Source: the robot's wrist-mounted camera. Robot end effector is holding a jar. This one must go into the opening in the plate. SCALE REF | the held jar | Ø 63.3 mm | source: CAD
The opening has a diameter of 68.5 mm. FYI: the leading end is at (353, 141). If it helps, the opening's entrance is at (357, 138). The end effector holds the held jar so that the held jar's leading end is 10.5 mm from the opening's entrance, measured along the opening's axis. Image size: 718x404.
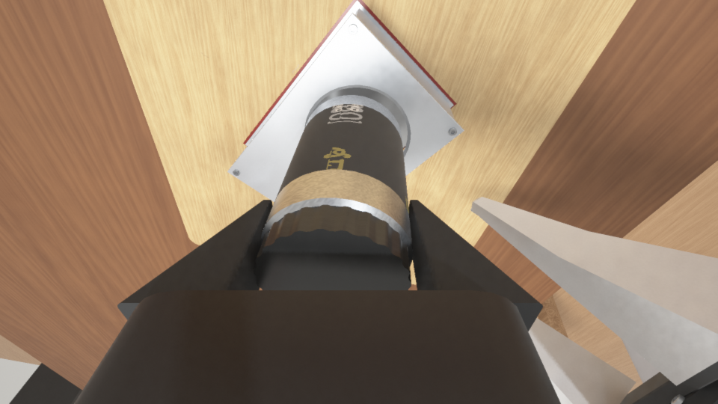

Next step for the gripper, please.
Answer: Move the jar 2.5 mm to the right and 2.9 mm further from the camera. Then guide it straight in.

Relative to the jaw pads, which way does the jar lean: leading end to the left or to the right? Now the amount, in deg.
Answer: right, 3.3°

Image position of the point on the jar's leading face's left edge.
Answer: (307, 135)

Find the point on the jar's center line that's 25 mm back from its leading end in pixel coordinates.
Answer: (350, 162)

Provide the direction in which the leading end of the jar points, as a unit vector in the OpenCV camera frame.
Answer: [0.06, -0.64, 0.76]

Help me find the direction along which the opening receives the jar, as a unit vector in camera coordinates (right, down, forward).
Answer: [0.06, -0.64, 0.76]

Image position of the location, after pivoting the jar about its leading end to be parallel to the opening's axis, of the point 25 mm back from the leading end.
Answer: (350, 162)

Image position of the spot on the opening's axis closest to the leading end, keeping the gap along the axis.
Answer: (356, 145)

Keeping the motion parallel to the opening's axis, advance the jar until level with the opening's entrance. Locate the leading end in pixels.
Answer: (354, 133)
